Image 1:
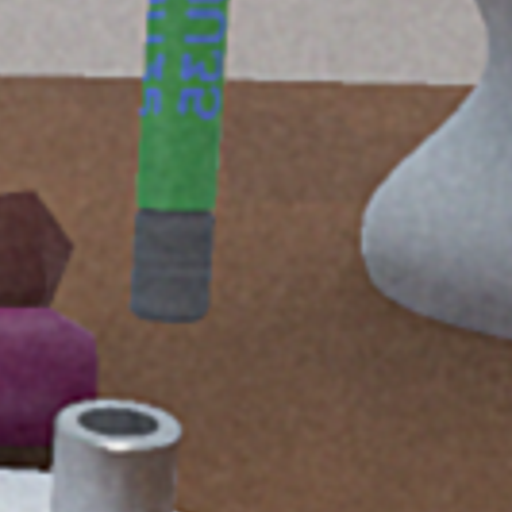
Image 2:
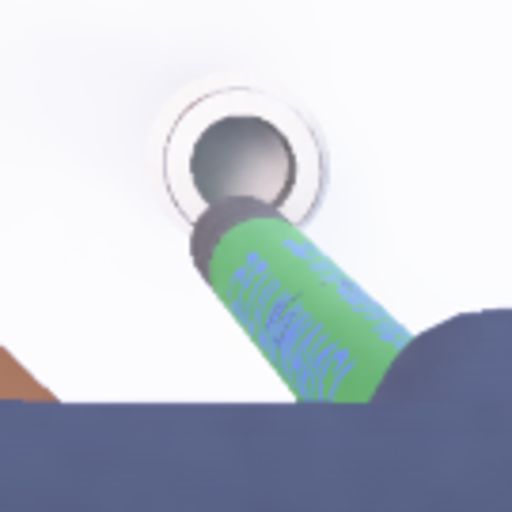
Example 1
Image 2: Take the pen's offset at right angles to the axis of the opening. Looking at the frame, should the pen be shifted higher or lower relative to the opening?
Higher
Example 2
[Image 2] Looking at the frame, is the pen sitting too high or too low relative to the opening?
Too low
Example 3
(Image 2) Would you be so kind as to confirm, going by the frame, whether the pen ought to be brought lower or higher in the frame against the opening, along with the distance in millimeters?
Higher, 7 mm
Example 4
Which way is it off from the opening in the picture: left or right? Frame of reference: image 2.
Left
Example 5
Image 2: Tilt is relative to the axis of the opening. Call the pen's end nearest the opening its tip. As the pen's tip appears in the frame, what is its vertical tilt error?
Tip tilted up
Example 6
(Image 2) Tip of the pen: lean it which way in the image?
Right
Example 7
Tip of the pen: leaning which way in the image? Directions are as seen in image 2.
Left
